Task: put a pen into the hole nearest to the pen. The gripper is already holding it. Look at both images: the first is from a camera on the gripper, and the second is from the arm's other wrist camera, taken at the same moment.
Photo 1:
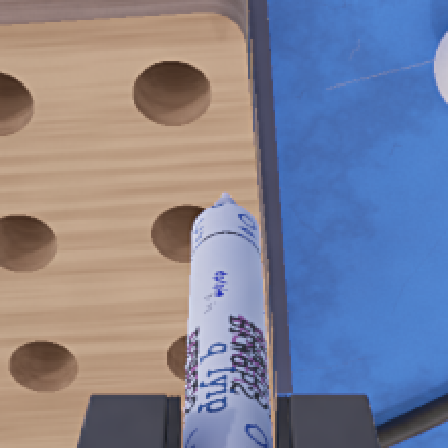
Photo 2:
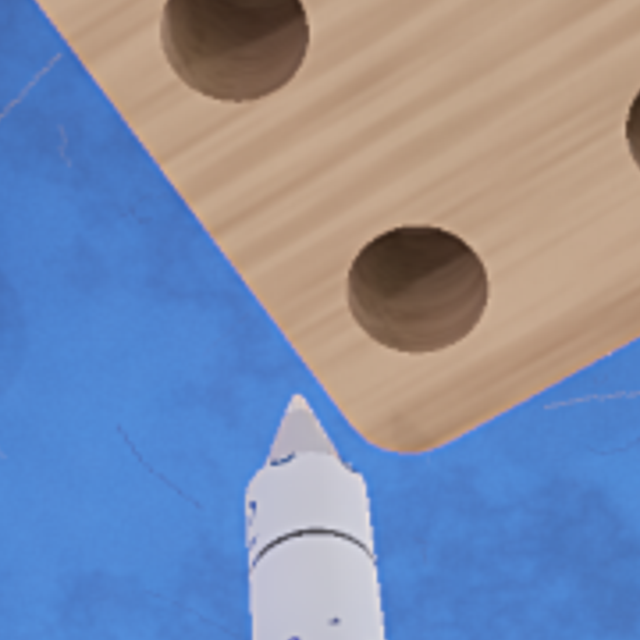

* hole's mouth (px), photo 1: (172, 94)
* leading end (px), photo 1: (225, 195)
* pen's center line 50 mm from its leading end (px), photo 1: (227, 364)
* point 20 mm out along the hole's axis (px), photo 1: (167, 159)
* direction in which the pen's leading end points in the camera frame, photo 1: [-0.01, -0.23, 0.97]
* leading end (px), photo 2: (297, 399)
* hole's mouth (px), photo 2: (417, 290)
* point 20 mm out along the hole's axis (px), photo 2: (418, 382)
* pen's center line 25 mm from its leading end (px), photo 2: (314, 590)
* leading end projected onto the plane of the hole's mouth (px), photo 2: (307, 290)
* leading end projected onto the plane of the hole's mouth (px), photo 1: (225, 117)
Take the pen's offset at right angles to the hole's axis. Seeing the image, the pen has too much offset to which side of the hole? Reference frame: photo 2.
The left
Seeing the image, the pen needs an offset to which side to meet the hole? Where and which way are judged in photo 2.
The right
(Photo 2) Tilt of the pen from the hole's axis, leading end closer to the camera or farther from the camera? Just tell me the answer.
closer
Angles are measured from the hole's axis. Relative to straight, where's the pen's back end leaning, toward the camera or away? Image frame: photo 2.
It's leaning away from the camera.
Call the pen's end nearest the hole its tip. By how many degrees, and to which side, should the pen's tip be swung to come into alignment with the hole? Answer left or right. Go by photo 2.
6 degrees, right
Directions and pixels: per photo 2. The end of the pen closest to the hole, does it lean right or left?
It leans left.
